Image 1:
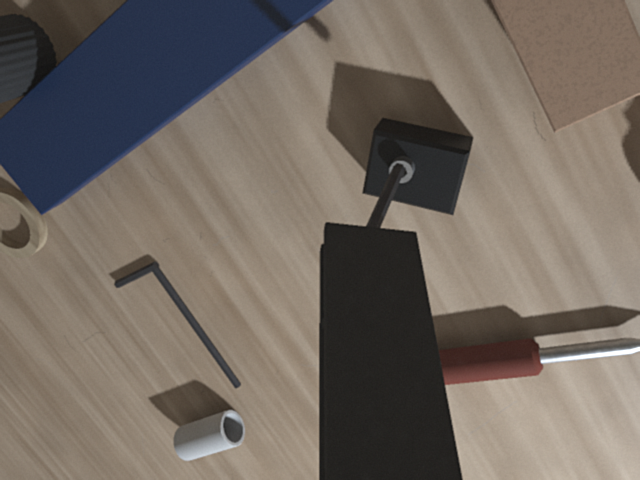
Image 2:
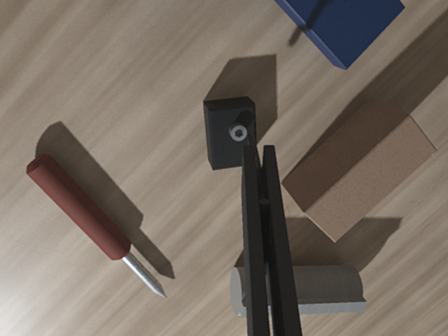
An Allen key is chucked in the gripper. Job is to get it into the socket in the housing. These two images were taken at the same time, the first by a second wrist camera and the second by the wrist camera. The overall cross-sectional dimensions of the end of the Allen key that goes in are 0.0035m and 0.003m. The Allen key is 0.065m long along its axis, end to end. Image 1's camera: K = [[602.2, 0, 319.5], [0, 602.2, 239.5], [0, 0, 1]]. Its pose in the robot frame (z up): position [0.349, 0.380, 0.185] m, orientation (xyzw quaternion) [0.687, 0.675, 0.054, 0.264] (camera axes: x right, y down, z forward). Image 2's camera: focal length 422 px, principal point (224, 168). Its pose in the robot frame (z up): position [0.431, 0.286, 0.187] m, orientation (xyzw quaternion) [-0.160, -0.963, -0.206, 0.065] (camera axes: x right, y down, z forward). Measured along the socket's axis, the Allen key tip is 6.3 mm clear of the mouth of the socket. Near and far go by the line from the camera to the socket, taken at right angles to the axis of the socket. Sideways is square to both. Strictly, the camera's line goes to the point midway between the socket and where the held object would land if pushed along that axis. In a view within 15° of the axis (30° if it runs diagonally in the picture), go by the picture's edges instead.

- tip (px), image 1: (399, 167)
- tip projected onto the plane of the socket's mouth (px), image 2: (247, 132)
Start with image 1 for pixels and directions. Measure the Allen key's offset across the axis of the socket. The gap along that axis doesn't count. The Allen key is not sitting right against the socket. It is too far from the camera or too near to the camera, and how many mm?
Too near to the camera, by 3 mm.
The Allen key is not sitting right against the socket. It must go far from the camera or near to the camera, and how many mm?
Far from the camera, by 3 mm.
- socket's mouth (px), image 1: (400, 171)
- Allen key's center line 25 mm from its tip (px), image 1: (377, 217)
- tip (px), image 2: (250, 136)
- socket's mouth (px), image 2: (239, 133)
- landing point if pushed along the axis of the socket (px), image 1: (402, 160)
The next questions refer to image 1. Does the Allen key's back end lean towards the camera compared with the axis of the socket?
no
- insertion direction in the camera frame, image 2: [-0.19, -0.38, 0.91]
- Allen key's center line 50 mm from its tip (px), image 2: (260, 187)
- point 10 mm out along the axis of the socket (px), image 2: (244, 140)
